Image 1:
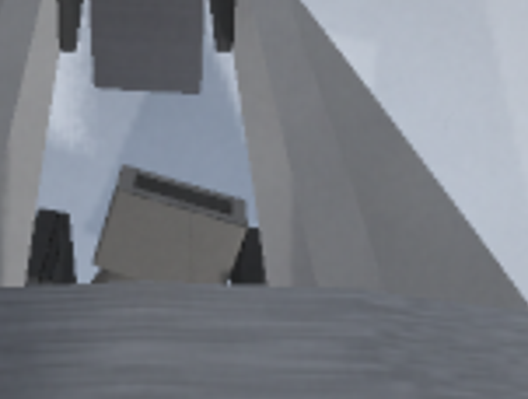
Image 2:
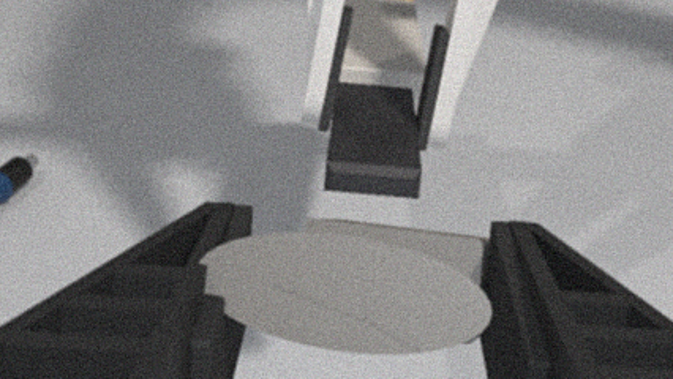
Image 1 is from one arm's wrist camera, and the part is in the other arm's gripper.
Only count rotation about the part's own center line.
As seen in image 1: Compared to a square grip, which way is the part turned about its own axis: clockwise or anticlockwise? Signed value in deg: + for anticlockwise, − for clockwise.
3
